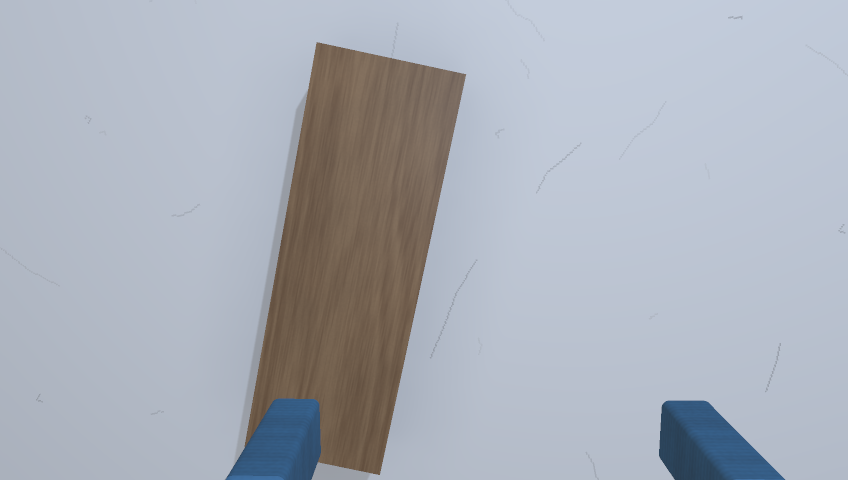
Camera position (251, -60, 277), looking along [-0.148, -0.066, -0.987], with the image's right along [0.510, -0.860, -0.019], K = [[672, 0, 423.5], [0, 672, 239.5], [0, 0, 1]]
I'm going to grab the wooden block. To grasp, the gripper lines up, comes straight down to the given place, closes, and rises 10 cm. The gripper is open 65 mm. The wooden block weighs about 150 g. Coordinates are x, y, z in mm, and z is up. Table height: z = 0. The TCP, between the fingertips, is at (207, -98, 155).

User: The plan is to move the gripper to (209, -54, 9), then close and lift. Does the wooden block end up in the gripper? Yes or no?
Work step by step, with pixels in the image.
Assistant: Open fingertips: (289, 214) and (451, 214)
Their height above the table: 9 mm
Way in: clear.
The fingers overlap it by 20 mm from their tips.
Width at the pads: 57 mm
Once gripped, the pads press on it about 10° from head-on.
Weight: about 150 g
Center of mass: (354, 262), 18 mm horizontally from the middle of where it's gripped
The pads can hold that.
Answer: Yes
